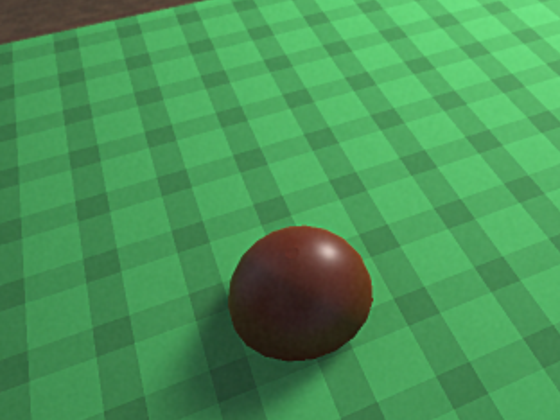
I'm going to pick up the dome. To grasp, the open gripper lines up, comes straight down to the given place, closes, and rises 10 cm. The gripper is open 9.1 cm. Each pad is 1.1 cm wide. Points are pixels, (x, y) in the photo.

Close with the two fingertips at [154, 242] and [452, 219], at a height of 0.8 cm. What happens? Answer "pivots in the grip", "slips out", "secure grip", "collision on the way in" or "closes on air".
slips out
